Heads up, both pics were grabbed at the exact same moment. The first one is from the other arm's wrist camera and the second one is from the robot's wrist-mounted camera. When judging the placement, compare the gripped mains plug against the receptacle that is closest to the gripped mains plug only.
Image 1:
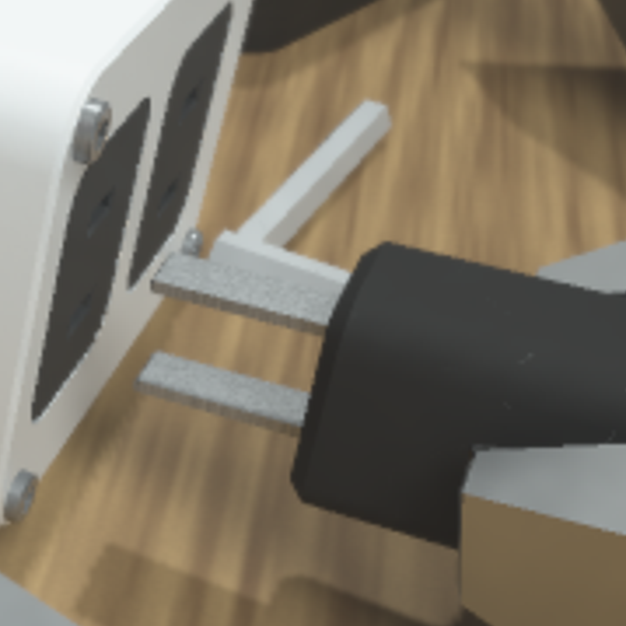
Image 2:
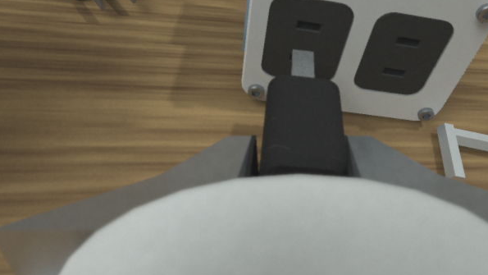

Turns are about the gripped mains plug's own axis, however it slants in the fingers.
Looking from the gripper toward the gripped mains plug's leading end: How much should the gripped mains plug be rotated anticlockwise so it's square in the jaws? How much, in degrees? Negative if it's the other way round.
8
